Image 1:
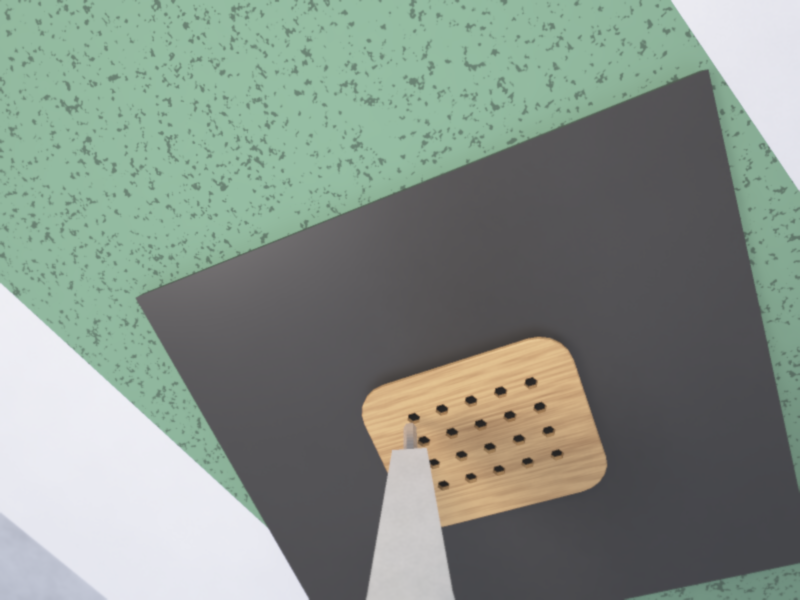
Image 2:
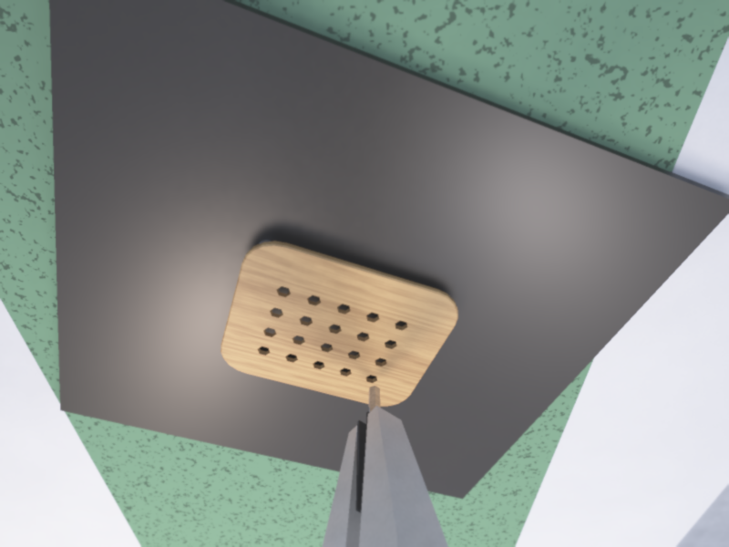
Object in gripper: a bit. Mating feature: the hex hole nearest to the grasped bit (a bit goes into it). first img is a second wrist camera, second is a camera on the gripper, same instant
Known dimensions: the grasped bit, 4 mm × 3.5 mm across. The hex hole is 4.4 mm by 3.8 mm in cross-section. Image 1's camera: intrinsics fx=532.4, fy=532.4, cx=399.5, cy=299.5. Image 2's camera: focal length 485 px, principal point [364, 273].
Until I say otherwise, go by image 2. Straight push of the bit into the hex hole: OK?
No. Tilt the bit's tail end 9.4° farther from the camera, pivoting on its leading end. Roll it 17.5° counterclockwise, as seen from its tail end. Shift the bit 0.9 mm left. Then guide it straight in.
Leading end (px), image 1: [409, 427]
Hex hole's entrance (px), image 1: [413, 418]
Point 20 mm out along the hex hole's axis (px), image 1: [408, 457]
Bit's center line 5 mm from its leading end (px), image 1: [410, 438]
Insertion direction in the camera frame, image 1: [0.09, -0.33, 0.94]
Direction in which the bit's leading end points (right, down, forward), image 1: [0.00, -0.46, 0.89]
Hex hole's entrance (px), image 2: [371, 378]
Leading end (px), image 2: [374, 389]
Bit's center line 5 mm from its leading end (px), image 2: [374, 399]
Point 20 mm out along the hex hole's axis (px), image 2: [370, 428]
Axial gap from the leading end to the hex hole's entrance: 4.3 mm
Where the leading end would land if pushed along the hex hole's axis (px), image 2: [374, 379]
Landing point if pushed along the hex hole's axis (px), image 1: [411, 419]
